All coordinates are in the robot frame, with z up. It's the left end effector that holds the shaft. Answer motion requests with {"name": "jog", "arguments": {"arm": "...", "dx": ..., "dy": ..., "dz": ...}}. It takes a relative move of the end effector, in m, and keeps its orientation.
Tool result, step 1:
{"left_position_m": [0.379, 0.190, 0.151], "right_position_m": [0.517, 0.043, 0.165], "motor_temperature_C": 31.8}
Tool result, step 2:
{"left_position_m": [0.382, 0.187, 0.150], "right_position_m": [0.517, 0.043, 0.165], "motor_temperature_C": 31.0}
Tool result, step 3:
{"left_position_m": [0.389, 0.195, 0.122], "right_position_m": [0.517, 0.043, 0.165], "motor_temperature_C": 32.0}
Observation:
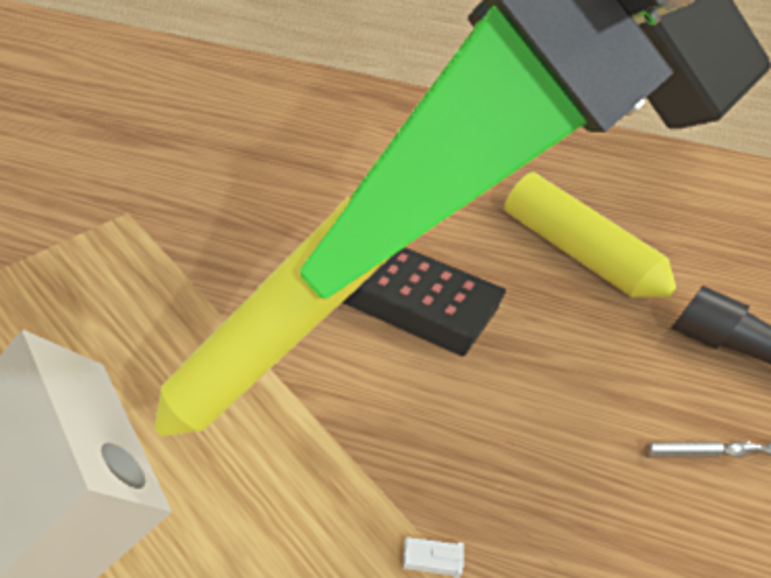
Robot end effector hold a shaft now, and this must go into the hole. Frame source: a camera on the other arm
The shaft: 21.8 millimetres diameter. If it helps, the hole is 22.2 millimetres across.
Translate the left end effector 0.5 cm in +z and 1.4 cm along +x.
{"name": "jog", "arguments": {"arm": "left", "dx": 0.014, "dy": 0.000, "dz": 0.005}}
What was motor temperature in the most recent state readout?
32.0 C
